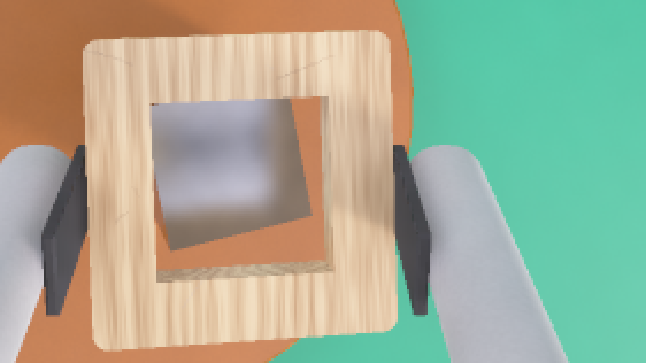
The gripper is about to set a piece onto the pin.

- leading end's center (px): (238, 180)
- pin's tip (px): (228, 163)
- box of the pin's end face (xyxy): [140, 75, 312, 251]
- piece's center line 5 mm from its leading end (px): (241, 185)
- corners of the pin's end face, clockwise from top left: (140, 108), (286, 75), (312, 215), (170, 251)
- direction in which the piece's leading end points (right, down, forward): [-0.13, -0.03, 0.99]
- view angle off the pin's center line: 15.8 degrees
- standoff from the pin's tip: 12.6 mm
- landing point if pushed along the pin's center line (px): (224, 165)
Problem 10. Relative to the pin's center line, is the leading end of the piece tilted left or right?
right
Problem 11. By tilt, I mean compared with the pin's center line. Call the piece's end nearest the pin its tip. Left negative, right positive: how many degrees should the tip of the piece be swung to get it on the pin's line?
-6.1°
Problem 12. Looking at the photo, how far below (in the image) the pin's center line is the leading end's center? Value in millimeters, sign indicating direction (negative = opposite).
+0.3
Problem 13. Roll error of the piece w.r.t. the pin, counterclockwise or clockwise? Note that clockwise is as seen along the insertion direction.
clockwise
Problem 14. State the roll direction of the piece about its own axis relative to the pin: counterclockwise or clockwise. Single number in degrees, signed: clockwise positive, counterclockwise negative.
+9.8
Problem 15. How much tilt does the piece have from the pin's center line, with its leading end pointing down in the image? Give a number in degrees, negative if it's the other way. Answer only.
+4.5
